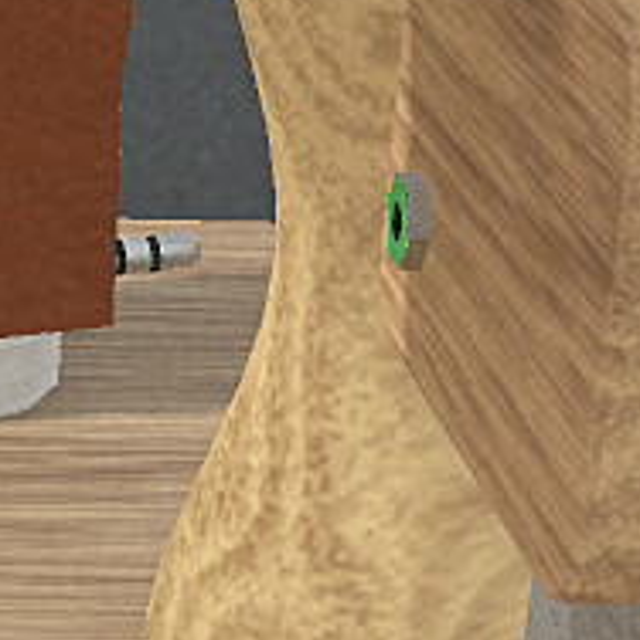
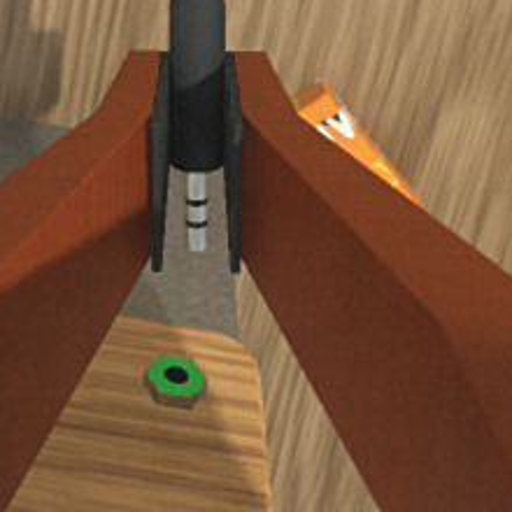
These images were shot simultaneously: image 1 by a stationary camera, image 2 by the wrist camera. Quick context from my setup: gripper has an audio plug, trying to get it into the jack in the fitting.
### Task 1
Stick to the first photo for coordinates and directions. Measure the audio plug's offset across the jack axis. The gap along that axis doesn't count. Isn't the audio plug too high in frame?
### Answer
No

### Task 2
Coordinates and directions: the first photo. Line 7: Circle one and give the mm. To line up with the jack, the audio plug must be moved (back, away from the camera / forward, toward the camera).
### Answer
Forward, toward the camera, 1.0 mm

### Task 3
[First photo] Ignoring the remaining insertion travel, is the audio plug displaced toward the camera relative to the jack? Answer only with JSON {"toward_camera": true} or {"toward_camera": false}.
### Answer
{"toward_camera": false}

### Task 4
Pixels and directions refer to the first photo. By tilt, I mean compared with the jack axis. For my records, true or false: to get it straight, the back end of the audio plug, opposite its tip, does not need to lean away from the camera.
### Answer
False

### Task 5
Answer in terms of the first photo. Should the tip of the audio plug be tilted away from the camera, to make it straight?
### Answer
No

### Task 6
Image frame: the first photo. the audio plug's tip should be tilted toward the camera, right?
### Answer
yes

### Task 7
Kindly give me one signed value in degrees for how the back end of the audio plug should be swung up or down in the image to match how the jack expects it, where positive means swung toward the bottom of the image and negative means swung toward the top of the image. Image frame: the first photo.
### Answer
-5°

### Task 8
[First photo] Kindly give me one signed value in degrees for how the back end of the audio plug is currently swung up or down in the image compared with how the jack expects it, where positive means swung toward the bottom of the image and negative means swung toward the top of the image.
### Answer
+5°

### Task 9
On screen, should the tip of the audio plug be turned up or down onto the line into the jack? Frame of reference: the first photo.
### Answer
down
